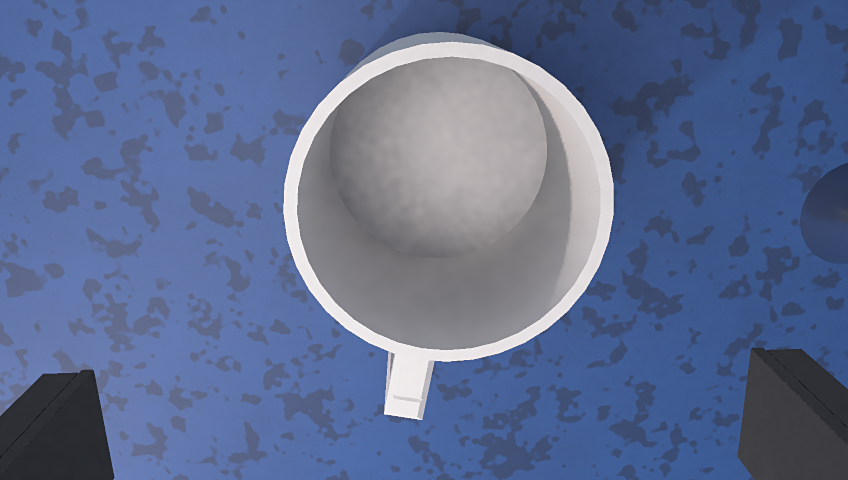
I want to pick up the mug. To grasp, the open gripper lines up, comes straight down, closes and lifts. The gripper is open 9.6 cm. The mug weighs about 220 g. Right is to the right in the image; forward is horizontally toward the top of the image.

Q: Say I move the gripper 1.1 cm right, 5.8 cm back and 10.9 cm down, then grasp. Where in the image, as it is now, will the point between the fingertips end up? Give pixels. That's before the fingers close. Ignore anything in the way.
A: (454, 388)

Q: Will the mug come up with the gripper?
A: Yes.

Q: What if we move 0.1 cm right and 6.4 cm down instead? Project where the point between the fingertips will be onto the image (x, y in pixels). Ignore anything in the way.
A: (424, 267)
